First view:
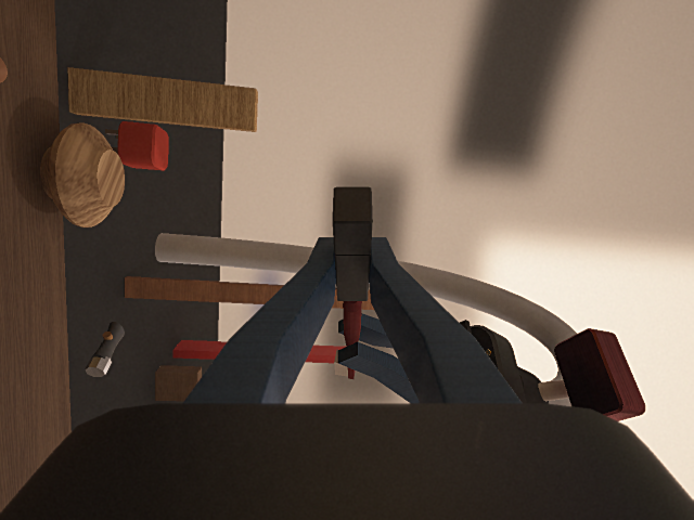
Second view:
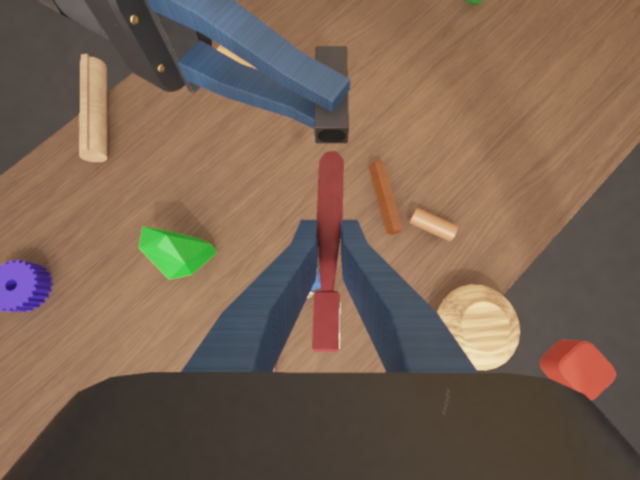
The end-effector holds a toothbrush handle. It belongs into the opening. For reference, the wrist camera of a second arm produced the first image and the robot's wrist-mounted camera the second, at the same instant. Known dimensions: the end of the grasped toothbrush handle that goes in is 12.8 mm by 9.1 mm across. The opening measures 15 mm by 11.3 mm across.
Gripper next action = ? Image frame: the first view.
Turn the toothbrush handle 9.4° clockwise, as seen from its back end. Then guide it straight in.

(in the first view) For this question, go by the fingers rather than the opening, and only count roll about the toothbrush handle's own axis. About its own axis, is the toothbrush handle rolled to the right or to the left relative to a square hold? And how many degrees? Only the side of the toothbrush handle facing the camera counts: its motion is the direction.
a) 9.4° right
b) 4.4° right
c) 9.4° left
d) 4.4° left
c

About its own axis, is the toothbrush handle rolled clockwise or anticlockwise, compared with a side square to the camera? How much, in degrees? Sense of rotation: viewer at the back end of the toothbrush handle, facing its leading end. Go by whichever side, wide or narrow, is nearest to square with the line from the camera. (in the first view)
9.2° anticlockwise
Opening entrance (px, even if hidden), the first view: (352,285)
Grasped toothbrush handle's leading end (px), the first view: (352,297)
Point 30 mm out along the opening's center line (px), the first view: (352,315)
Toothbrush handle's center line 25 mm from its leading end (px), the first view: (352,321)
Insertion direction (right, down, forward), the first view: [0.00, -0.58, -0.82]
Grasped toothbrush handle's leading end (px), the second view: (331,154)
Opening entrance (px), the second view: (331,136)
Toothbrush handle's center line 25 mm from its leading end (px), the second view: (330,197)
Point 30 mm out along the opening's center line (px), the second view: (331,186)
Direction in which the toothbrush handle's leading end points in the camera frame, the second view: [0.03, -0.94, 0.34]
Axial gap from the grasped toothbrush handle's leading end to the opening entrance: 11.2 mm
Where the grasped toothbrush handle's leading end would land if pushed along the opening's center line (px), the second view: (331,136)
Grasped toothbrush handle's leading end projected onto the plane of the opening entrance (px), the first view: (352,285)

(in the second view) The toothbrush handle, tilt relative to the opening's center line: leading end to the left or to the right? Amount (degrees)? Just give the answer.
1.7° right

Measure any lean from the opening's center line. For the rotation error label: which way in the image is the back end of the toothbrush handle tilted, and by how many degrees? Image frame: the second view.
Left, 1.7°
